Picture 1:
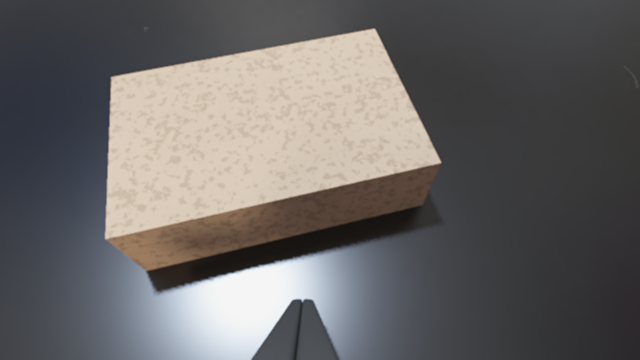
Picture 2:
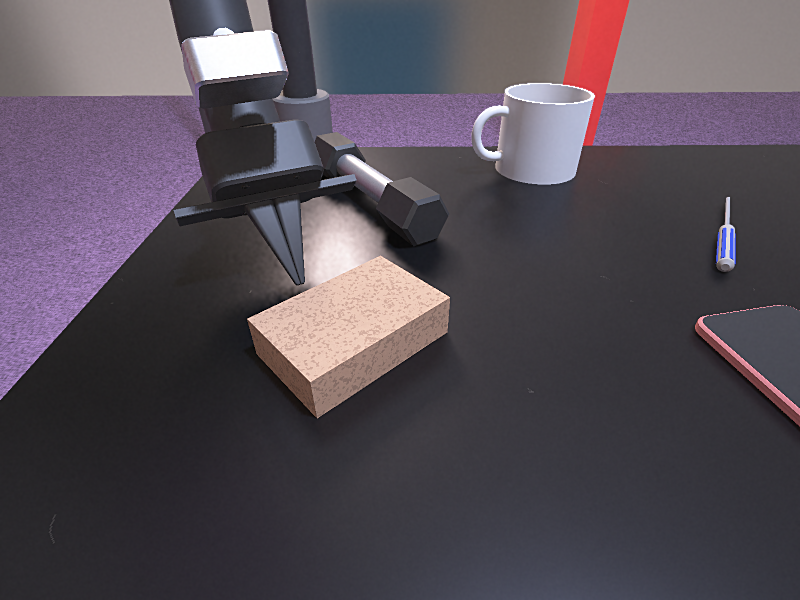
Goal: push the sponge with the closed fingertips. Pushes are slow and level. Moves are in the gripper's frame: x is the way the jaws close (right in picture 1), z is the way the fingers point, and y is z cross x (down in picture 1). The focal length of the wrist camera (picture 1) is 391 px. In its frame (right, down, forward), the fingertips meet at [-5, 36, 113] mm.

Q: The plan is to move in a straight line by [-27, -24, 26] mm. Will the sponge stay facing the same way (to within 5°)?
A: No
